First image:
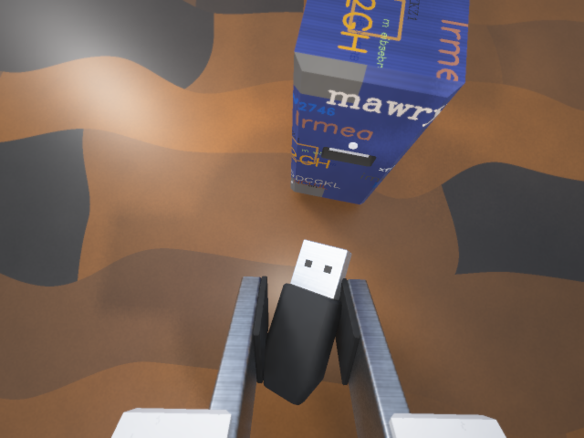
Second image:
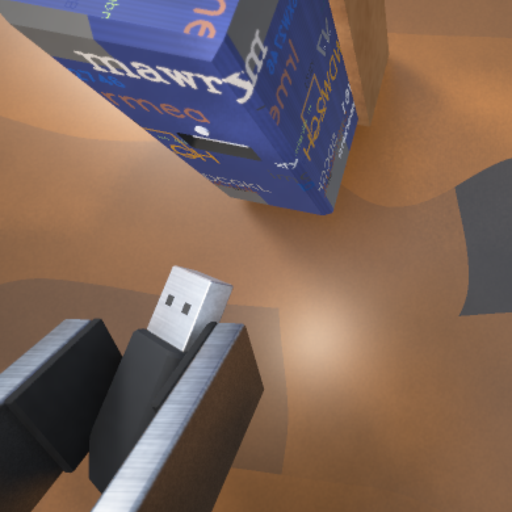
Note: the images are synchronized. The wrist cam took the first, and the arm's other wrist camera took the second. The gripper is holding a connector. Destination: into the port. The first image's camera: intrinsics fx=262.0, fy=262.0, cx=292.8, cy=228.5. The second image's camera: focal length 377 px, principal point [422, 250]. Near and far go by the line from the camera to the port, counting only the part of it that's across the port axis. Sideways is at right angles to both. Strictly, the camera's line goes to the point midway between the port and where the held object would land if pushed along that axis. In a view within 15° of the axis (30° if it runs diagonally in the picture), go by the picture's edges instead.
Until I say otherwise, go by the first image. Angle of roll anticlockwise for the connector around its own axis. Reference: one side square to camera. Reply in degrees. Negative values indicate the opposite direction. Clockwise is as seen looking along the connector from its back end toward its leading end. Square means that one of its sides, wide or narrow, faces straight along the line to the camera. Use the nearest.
22
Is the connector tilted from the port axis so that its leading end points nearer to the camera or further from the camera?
Nearer
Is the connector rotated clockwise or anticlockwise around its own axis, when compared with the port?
Anticlockwise
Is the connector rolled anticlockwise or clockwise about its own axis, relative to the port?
Anticlockwise
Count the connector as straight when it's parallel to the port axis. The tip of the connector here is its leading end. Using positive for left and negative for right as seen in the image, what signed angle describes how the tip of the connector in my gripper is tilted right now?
-7°
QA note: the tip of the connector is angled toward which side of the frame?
Right
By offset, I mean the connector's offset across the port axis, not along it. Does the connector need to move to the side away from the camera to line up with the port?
No
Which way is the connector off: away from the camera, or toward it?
away
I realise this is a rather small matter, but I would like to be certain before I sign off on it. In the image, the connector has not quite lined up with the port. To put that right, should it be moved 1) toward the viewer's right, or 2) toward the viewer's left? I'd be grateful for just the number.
1
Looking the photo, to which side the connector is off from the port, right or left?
Left
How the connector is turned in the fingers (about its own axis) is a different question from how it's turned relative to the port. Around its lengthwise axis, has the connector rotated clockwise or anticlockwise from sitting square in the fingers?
Anticlockwise
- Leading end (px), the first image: [327, 246]
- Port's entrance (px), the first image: [347, 157]
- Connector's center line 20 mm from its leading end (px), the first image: [304, 324]
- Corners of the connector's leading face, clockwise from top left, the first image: [303, 238], [347, 249], [352, 253], [310, 242]
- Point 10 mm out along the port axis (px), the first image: [341, 195]
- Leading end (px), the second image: [203, 275]
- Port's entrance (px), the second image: [220, 147]
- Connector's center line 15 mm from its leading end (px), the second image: [169, 358]
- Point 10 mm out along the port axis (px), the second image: [200, 201]
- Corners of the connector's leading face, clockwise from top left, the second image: [172, 264], [196, 270], [234, 285], [211, 280]
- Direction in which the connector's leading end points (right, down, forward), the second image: [0.30, -0.94, 0.14]
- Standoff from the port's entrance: 20.9 mm
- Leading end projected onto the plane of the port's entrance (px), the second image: [240, 168]
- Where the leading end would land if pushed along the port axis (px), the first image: [340, 171]
